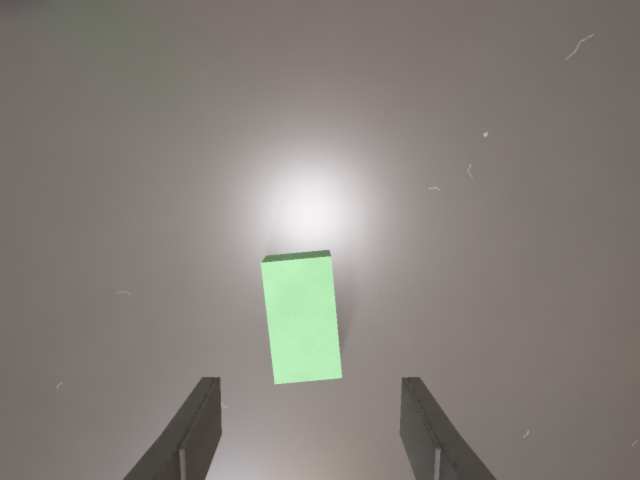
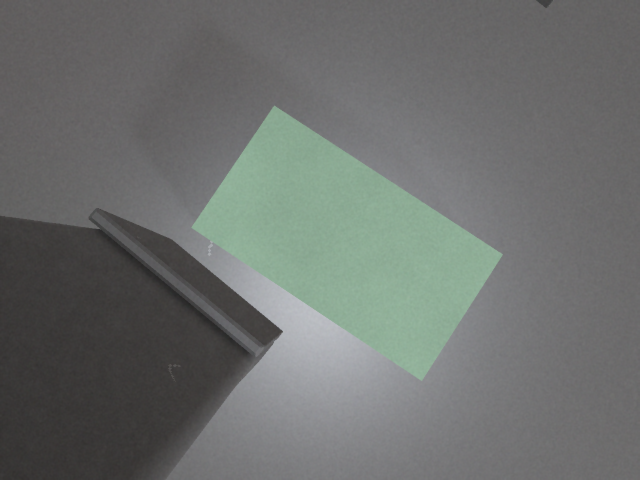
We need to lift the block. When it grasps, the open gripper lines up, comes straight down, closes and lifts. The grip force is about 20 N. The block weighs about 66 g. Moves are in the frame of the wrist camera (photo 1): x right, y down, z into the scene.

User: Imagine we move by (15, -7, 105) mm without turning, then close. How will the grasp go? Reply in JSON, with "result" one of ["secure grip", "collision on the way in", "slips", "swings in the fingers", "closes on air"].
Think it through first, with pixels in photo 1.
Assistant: Open fingertips: (291, 318) and (388, 318)
Their height above the table: 17 mm
Way in: a finger hits the block at (289, 338).
Answer: {"result": "collision on the way in"}

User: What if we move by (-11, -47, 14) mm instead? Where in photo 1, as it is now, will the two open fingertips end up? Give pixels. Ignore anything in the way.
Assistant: (200, 258) and (361, 259)

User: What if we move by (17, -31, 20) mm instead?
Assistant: (278, 302) and (432, 303)

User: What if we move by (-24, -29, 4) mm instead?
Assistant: (153, 316) and (327, 316)

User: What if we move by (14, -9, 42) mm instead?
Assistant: (278, 343) and (411, 343)
